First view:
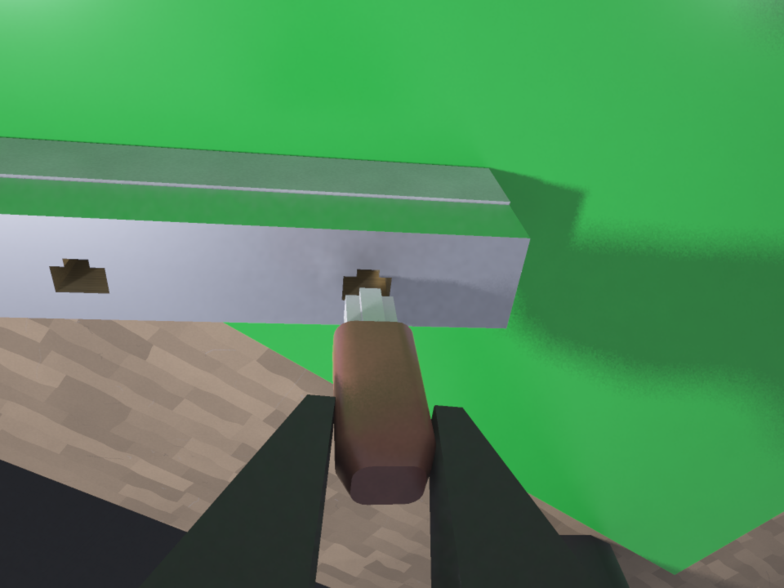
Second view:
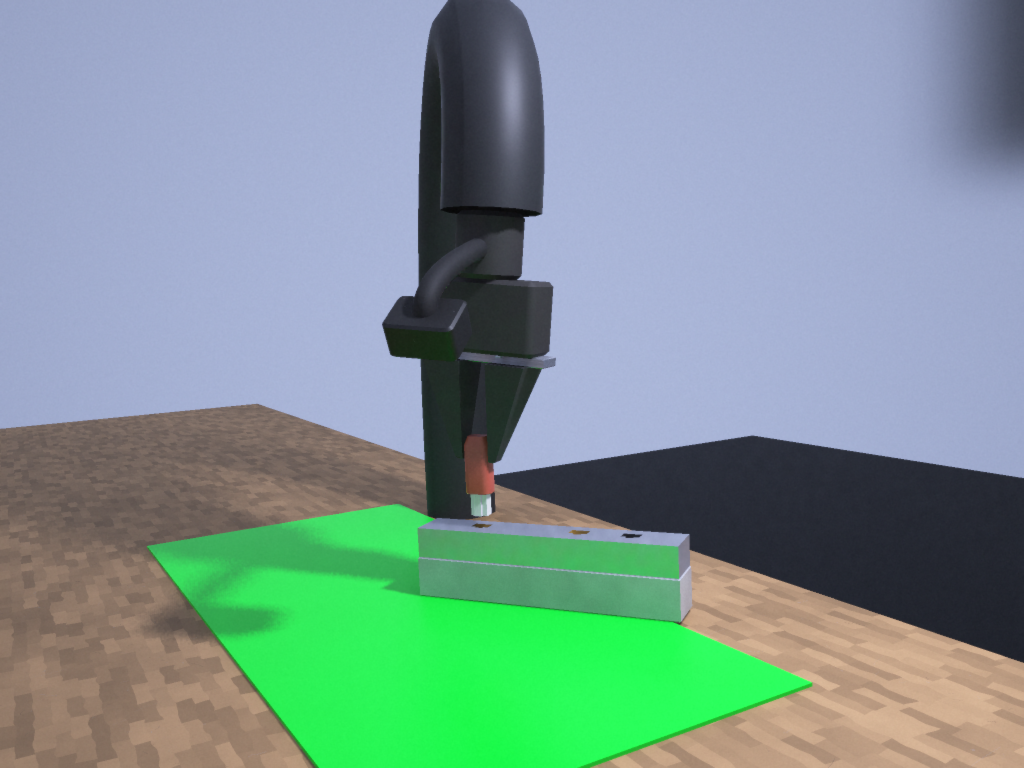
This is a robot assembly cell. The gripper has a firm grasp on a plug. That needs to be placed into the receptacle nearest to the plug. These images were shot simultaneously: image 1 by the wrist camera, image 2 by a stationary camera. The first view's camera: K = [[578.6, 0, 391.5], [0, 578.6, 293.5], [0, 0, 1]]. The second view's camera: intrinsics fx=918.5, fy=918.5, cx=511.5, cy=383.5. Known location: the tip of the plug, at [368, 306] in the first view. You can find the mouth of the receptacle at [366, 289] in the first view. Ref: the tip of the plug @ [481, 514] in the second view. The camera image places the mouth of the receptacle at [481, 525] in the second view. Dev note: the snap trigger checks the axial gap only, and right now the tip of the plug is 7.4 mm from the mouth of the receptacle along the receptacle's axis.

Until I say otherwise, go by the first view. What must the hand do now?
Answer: It's lined up and straight, so guide it straight in.
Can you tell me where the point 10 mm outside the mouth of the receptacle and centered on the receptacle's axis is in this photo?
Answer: [369, 311]
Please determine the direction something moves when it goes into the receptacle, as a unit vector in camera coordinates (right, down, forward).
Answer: [-0.10, -0.55, 0.83]
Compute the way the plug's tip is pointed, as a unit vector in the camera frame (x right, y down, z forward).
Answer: [-0.10, -0.55, 0.83]
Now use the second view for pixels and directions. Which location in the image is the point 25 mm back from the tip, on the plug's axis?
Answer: [479, 477]
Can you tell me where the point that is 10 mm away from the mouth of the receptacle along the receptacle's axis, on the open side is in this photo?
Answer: [481, 510]
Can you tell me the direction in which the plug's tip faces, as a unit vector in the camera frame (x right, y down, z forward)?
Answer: [0.04, 0.99, 0.10]
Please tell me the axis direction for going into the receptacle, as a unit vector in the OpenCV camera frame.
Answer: [0.05, 0.99, 0.10]
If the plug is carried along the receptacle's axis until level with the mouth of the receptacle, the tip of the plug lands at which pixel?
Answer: [482, 525]
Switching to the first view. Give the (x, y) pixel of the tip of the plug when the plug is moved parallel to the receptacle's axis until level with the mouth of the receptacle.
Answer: [366, 289]
